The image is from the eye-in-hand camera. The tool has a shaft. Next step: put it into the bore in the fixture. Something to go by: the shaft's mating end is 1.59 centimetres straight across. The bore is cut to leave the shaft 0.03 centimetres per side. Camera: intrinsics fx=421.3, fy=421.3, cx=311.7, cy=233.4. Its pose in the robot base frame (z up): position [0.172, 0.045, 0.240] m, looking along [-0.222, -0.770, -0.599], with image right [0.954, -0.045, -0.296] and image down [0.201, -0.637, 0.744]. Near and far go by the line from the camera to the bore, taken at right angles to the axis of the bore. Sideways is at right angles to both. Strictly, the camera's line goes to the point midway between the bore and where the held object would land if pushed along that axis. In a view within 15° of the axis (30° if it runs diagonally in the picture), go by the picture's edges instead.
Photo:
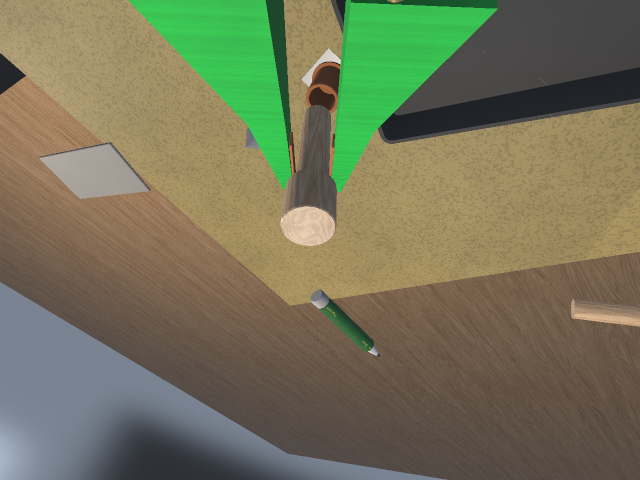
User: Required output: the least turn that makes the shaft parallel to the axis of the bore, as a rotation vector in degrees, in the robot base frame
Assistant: [3, -12, 1]
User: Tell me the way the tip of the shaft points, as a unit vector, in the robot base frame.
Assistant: [-0.25, -0.11, -0.96]
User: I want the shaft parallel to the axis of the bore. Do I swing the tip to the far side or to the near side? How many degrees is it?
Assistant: near side, 7.3°
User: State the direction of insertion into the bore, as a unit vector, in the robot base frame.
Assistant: [-0.05, -0.06, -1.00]
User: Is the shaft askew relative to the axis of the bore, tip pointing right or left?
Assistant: left
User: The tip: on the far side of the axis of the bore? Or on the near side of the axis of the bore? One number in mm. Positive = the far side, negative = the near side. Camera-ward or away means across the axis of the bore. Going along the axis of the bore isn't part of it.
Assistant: -1.0
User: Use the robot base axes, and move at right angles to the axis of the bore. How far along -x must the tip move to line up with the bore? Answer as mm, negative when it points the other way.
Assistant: +2.1
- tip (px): (317, 117)
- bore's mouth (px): (321, 99)
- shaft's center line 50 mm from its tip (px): (313, 169)
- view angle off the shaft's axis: 28.8°
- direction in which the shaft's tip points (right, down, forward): [0.05, -0.69, 0.72]
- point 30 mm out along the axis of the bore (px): (309, 127)
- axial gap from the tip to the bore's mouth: 20.3 mm
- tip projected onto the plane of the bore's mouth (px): (325, 99)
